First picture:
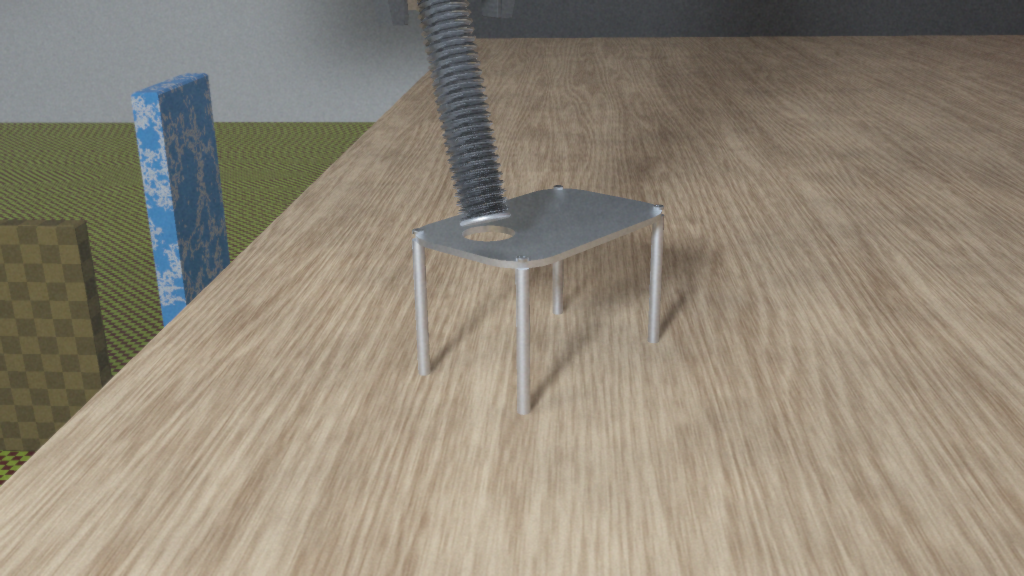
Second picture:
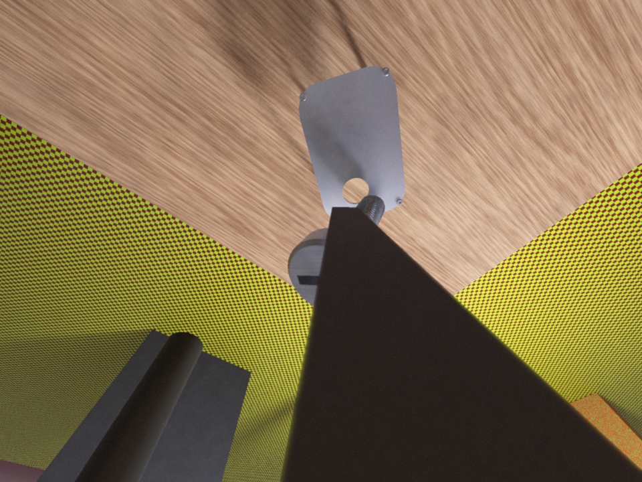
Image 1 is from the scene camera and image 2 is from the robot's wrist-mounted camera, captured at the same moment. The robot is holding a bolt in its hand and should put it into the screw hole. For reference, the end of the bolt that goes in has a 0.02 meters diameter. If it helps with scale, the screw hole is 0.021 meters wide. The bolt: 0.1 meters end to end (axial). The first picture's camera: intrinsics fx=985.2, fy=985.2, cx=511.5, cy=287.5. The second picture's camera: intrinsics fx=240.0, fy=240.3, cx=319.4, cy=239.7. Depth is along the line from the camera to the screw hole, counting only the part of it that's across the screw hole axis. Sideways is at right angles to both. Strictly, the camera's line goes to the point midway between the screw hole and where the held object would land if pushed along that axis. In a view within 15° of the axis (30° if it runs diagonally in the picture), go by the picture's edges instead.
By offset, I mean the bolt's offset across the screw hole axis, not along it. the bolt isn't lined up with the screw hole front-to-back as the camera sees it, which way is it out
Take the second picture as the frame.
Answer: back, away from the camera

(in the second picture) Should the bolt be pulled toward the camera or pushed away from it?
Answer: pulled

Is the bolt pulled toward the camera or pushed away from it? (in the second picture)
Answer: pushed

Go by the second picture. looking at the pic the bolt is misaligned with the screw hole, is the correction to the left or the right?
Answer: to the left

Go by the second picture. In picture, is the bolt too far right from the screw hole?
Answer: Yes

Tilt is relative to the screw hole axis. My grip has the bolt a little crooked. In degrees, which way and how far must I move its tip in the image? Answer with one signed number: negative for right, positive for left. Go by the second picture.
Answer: 19°

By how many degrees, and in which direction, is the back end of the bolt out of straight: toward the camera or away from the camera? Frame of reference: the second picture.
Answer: 11°, toward the camera
